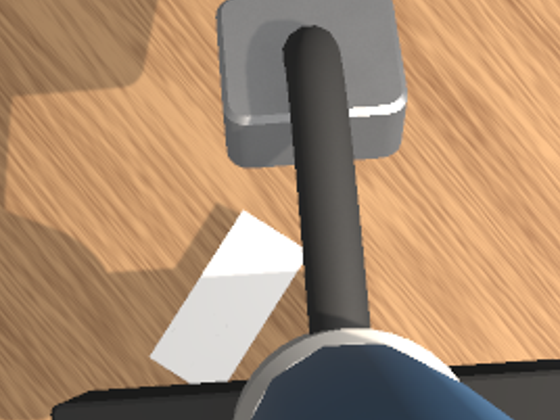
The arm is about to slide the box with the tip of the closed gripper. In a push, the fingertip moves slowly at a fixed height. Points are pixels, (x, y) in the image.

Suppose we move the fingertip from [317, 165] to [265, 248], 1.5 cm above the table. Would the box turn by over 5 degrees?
No

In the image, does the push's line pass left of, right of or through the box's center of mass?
Through it

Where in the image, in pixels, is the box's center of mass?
[230, 304]

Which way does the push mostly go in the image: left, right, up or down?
down
